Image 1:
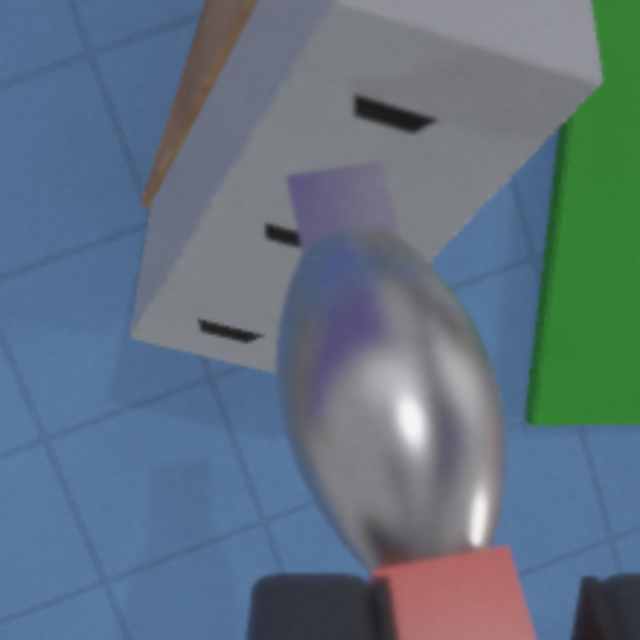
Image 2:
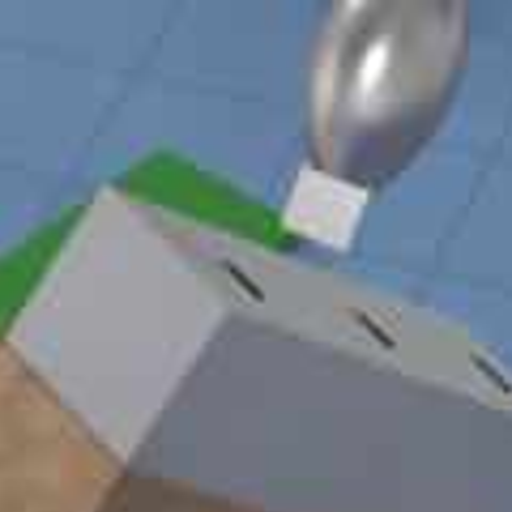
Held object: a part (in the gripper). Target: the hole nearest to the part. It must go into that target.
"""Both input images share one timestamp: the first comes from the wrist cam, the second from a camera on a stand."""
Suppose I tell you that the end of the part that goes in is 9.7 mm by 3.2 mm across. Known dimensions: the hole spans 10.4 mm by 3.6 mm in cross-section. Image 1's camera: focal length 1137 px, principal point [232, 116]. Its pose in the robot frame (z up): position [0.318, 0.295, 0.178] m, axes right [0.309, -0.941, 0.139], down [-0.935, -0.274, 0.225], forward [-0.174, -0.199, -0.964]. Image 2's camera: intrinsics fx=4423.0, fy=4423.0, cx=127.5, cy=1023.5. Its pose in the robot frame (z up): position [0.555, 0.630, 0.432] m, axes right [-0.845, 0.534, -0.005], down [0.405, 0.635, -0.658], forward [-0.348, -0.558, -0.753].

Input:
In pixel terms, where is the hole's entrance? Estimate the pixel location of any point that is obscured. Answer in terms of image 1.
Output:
[390, 116]
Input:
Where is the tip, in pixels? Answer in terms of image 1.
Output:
[331, 175]
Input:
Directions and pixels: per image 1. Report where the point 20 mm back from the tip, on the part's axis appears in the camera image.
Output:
[379, 360]
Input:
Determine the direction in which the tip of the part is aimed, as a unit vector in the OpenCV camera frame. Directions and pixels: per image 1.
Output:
[-0.17, -0.82, 0.55]
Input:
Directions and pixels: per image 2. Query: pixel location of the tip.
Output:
[316, 240]
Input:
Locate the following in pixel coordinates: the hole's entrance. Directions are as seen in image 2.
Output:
[245, 280]
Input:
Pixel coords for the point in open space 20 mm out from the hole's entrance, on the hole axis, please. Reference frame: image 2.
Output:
[330, 153]
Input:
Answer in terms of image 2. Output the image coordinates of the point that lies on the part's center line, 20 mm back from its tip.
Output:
[375, 93]
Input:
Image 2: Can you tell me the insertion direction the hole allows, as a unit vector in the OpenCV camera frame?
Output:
[-0.54, 0.76, 0.35]
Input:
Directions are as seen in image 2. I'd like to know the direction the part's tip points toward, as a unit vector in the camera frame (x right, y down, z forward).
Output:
[-0.37, 0.91, 0.19]
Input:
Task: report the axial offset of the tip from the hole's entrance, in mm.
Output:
10.5 mm
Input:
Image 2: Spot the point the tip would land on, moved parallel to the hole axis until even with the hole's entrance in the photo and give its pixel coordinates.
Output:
[271, 307]
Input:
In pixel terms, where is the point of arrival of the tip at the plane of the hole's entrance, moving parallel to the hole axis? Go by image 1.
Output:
[335, 97]
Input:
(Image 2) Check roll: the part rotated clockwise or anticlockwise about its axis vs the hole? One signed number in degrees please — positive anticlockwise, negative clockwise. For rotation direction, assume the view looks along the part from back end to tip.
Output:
20
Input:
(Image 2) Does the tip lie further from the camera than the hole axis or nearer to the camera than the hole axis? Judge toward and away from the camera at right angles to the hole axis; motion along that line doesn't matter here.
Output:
nearer
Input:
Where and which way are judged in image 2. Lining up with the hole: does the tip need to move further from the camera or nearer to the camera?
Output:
further
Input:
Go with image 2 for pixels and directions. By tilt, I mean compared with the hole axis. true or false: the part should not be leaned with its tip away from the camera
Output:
false
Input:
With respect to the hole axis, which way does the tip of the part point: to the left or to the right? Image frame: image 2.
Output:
right
